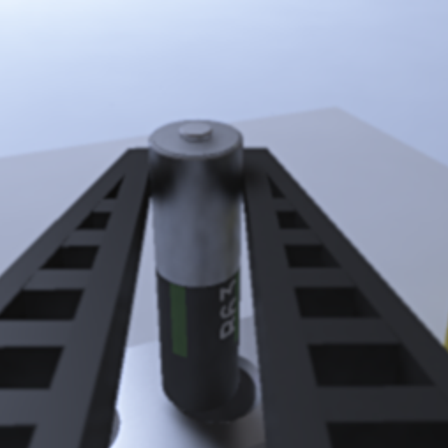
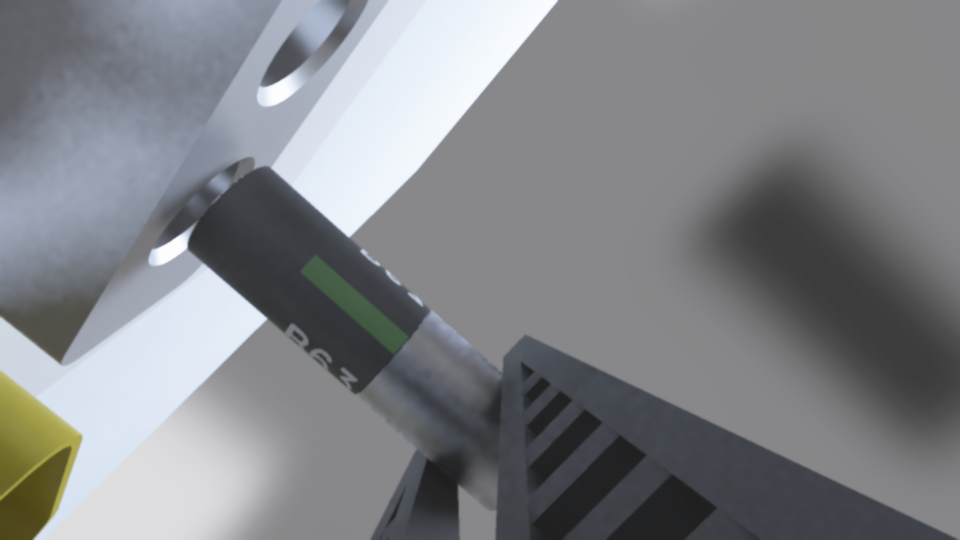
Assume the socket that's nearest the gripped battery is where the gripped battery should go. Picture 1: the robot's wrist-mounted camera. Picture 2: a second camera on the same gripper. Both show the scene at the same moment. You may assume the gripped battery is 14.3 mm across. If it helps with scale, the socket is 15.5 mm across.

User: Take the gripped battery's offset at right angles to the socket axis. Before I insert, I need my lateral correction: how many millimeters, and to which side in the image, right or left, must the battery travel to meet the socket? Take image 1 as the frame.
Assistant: 3 mm, right

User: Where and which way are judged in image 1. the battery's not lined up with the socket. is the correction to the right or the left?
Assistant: to the right

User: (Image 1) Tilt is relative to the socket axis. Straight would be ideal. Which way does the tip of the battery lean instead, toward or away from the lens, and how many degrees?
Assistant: Away from the lens, 3°

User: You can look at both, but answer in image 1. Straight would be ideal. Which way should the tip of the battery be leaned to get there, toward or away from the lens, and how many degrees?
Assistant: Toward the lens, 3°

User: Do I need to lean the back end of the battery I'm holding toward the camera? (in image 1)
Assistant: No.

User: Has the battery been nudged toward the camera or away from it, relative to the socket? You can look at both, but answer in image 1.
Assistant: Toward it
